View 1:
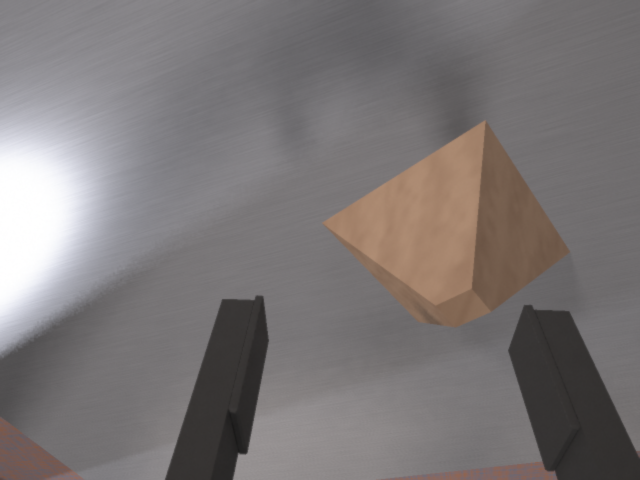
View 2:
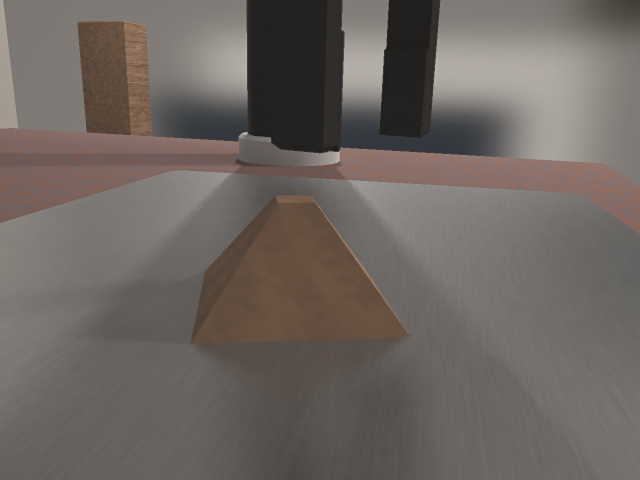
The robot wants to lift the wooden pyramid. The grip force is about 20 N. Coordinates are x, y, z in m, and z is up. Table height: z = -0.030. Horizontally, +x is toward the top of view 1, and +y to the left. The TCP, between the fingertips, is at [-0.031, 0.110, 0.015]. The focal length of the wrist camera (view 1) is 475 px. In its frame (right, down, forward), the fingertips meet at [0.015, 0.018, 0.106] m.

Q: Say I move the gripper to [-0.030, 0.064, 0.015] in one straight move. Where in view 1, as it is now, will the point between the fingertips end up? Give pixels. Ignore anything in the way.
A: [602, 330]

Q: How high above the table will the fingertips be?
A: 0.045 m

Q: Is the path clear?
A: Yes.

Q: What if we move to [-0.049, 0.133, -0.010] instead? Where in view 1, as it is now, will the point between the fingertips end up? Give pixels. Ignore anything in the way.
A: [301, 295]

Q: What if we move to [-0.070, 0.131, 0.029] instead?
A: [293, 464]

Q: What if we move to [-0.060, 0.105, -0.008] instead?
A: [393, 332]

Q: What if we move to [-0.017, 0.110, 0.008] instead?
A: [392, 251]
